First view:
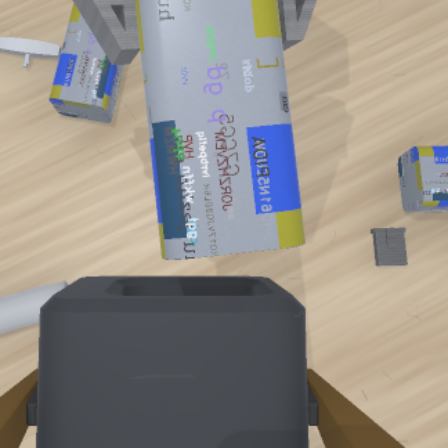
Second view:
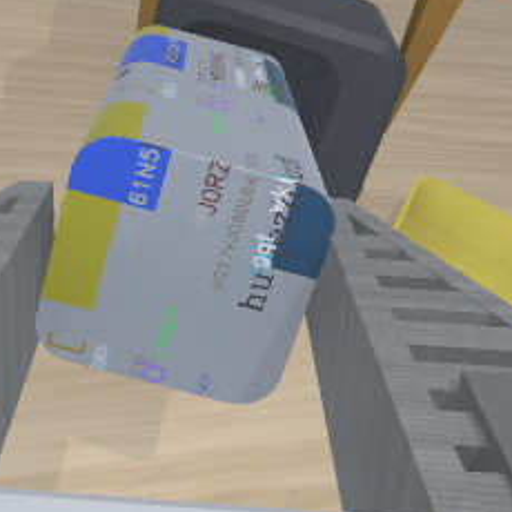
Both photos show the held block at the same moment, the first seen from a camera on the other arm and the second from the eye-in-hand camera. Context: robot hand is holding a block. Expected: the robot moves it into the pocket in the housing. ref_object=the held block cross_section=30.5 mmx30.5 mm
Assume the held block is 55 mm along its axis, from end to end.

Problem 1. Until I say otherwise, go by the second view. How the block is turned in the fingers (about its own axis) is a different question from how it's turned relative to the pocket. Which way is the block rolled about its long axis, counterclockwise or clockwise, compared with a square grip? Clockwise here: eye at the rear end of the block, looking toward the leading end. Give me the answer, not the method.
Clockwise
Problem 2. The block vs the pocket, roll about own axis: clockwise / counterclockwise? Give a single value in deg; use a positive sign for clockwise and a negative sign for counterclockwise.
-1
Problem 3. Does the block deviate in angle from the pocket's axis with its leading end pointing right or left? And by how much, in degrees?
6° left
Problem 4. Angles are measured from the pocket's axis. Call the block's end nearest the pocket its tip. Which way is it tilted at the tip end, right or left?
left
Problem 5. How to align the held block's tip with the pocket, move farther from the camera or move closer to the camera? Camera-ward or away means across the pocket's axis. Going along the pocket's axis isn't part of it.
Farther
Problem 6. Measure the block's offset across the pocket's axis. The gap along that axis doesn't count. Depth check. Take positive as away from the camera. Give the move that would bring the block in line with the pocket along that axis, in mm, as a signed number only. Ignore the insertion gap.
+1.5
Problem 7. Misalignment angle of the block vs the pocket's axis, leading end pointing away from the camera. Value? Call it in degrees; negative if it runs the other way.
4
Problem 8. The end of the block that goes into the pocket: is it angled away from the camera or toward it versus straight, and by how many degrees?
Away from the camera, 4°
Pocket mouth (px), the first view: (188, 285)
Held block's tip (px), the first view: (229, 244)
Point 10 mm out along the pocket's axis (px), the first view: (188, 241)
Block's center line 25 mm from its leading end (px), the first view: (217, 135)
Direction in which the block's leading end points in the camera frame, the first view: [0.11, 0.99, -0.06]
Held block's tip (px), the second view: (192, 111)
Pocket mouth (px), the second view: (239, 113)
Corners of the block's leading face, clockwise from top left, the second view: (136, 18), (290, 60), (245, 198), (100, 160)
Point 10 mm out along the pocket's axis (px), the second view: (235, 133)
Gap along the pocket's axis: 9.2 mm
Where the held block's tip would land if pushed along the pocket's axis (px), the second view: (199, 94)
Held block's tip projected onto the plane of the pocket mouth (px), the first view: (229, 286)
